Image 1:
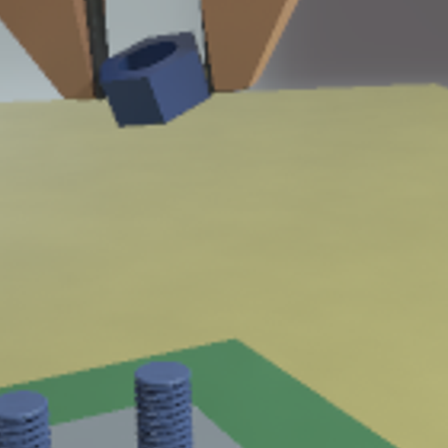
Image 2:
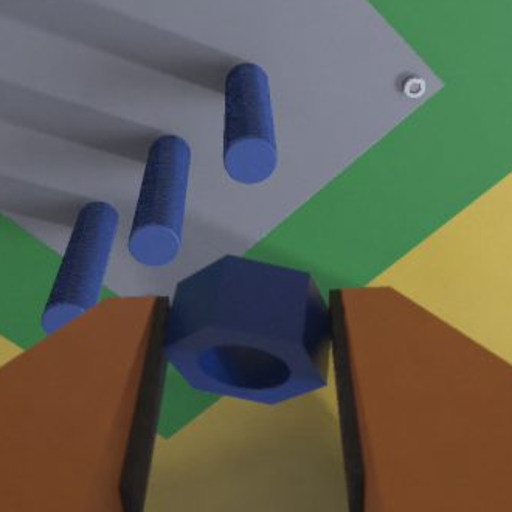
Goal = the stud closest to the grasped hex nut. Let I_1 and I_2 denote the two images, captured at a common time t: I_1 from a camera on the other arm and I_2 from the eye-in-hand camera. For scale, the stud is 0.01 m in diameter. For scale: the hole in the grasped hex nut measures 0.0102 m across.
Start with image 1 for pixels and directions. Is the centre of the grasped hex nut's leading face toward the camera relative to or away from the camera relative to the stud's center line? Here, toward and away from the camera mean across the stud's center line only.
away

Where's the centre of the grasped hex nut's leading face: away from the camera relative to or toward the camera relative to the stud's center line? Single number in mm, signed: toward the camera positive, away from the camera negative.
-6.7

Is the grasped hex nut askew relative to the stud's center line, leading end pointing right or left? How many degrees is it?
right, 17.0°

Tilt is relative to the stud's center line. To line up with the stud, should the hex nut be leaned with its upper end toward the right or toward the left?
Its upper end should be leaned toward the right.

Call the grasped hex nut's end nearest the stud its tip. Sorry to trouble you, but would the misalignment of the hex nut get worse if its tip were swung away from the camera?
Yes

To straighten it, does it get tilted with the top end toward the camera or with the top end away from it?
Top away
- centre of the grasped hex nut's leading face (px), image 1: (164, 102)
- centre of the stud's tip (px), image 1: (162, 371)
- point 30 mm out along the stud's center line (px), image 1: (154, 200)
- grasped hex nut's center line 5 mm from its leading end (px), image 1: (154, 75)
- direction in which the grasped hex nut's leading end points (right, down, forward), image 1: [0.33, 0.82, 0.48]
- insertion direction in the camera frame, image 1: [0.04, 0.97, 0.25]
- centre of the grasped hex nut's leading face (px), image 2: (256, 297)
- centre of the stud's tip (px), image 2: (250, 161)
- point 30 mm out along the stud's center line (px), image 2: (255, 265)
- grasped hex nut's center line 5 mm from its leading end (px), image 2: (249, 337)
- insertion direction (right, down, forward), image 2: [-0.08, -0.42, 0.90]
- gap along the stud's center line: 45.1 mm
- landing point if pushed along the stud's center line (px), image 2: (248, 126)
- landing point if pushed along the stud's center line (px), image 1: (174, 355)

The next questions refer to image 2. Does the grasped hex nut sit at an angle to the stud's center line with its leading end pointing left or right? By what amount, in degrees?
right, 11.3°

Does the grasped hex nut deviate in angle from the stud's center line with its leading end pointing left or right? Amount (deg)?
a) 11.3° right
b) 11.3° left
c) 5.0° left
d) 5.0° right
a
